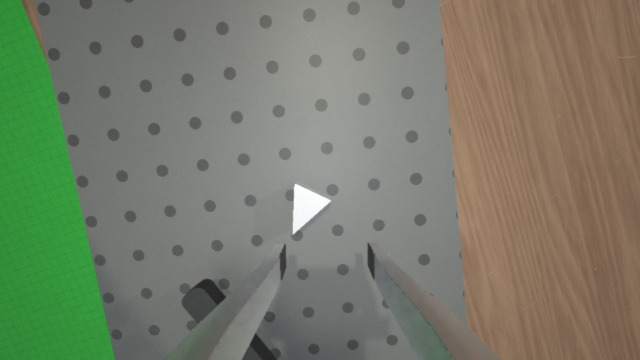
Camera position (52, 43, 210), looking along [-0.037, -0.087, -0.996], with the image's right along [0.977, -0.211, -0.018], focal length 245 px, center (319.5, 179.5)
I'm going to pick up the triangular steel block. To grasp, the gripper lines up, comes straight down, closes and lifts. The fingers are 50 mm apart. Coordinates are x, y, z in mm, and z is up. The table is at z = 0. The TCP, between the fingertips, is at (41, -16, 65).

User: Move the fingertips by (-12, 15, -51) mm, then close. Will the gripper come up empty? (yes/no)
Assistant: no
